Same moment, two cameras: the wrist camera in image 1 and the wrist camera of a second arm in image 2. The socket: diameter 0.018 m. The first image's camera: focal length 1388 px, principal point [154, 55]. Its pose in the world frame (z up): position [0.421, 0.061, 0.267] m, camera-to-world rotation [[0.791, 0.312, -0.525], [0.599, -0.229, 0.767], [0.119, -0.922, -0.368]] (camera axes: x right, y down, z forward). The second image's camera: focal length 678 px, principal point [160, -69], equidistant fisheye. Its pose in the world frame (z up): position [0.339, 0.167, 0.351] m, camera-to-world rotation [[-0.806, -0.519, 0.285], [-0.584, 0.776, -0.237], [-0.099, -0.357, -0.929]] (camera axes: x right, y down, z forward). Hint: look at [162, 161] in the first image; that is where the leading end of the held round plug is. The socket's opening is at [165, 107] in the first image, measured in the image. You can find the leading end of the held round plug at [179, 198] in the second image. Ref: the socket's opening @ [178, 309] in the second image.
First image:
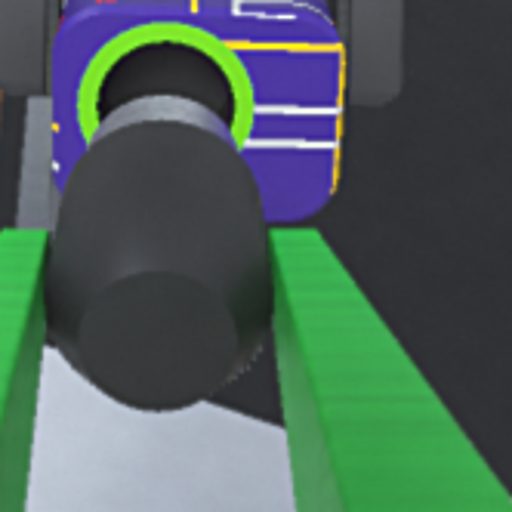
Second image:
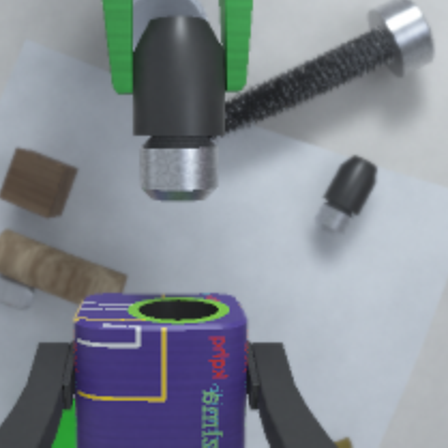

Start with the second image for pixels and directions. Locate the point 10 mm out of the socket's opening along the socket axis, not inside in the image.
[178, 267]

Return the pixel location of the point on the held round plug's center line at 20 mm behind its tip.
[179, 109]

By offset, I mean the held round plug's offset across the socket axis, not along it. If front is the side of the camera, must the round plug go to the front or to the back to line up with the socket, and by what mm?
To the back, 3 mm.

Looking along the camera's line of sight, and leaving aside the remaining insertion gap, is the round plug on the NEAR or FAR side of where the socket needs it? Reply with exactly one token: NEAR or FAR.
NEAR

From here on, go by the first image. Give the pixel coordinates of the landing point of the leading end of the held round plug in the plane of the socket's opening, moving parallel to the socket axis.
[165, 87]

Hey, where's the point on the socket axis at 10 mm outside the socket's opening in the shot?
[164, 134]

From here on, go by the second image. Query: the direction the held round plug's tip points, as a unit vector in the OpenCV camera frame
[0.00, 0.95, -0.30]

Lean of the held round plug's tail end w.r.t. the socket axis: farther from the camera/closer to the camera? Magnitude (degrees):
1° farther

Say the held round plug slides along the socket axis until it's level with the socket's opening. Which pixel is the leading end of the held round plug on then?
[179, 312]

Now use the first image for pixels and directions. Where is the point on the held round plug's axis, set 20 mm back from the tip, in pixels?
[160, 240]

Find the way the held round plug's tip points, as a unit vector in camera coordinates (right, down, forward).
[0.02, -0.31, 0.95]

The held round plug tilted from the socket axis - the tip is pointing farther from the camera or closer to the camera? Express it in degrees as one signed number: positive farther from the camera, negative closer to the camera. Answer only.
-1
